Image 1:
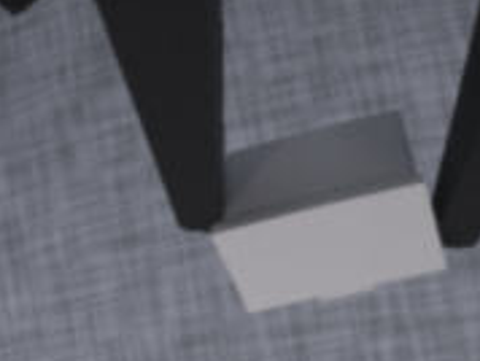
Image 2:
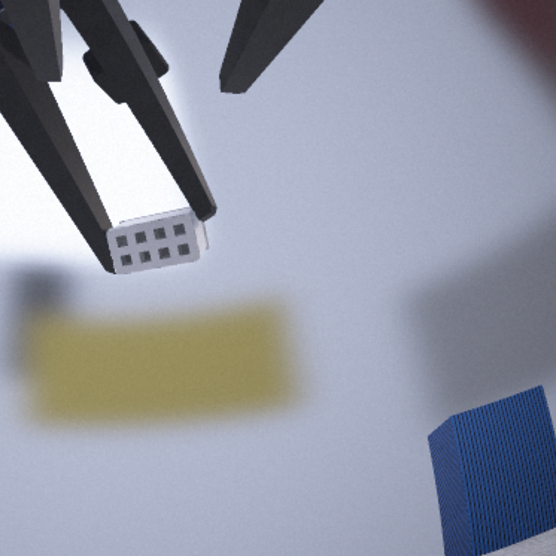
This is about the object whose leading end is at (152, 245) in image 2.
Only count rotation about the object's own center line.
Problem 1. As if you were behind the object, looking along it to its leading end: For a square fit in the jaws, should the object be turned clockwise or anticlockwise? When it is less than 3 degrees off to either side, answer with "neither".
clockwise

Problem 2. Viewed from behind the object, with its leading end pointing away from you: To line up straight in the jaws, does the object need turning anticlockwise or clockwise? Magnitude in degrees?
21 degrees clockwise

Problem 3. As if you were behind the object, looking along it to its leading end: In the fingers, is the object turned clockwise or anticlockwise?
anticlockwise

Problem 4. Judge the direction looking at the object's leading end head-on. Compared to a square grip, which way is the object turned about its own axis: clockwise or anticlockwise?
clockwise
